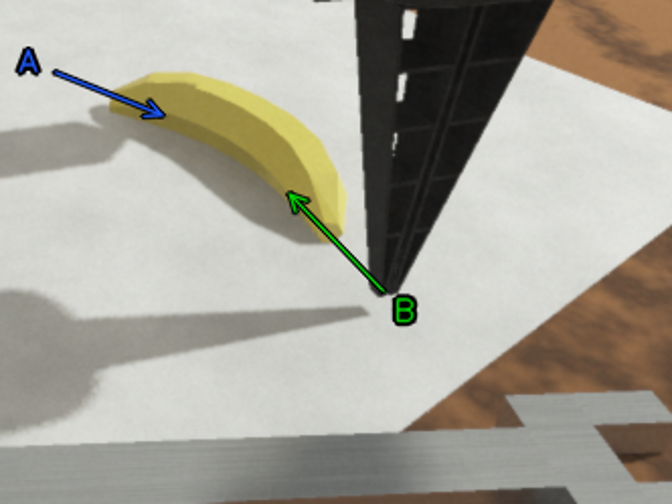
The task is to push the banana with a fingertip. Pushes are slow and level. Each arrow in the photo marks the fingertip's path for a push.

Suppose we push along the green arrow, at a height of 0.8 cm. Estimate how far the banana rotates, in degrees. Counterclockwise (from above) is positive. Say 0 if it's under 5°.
0
